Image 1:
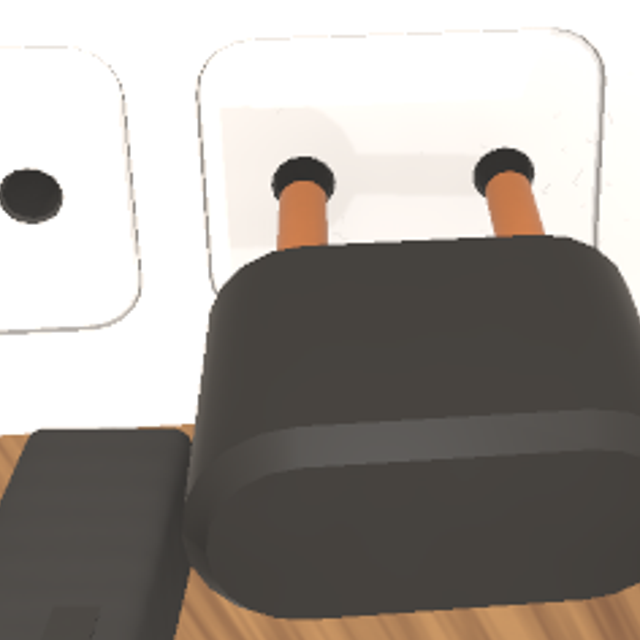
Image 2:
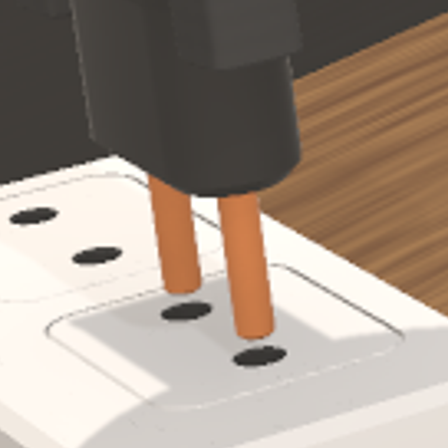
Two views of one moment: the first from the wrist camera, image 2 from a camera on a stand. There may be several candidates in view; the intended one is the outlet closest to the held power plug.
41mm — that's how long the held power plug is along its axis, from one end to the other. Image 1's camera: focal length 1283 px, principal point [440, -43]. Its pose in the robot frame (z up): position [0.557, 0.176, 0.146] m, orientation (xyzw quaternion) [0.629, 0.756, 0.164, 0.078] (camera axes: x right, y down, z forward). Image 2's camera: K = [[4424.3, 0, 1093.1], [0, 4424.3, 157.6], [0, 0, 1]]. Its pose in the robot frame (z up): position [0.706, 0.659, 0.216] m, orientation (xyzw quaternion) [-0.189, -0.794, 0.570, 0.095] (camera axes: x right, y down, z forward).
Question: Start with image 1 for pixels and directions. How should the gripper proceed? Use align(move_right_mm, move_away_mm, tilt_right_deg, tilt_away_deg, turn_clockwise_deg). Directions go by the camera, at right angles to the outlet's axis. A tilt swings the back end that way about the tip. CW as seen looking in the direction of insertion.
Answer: align(0.0, 0.0, 0, 0, 0)
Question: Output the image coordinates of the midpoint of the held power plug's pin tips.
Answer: [406, 193]
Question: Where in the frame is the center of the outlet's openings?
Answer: [404, 179]
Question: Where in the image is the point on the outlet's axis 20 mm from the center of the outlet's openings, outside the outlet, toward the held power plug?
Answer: [419, 306]
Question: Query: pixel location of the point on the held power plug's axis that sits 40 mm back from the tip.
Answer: [445, 519]
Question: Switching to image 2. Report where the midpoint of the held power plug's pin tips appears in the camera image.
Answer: [219, 312]
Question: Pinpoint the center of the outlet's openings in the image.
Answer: [222, 333]
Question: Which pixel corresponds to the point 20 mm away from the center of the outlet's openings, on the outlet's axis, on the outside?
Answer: [198, 165]
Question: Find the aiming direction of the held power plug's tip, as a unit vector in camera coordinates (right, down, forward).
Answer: [0.07, 0.94, 0.33]
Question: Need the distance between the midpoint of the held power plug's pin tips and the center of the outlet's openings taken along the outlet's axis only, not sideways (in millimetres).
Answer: 2.6 mm
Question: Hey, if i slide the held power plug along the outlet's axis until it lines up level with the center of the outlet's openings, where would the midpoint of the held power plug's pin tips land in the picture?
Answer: [222, 333]
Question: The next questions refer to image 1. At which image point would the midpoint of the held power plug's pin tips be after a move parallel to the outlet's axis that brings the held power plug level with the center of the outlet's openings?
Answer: [404, 179]
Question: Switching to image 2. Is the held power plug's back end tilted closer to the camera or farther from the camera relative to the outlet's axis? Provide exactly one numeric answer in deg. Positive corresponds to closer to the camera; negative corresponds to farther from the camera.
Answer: 0
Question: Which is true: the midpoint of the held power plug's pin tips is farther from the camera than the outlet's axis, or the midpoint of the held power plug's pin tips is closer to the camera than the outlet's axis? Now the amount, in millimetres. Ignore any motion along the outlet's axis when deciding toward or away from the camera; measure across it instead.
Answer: 0.0 mm
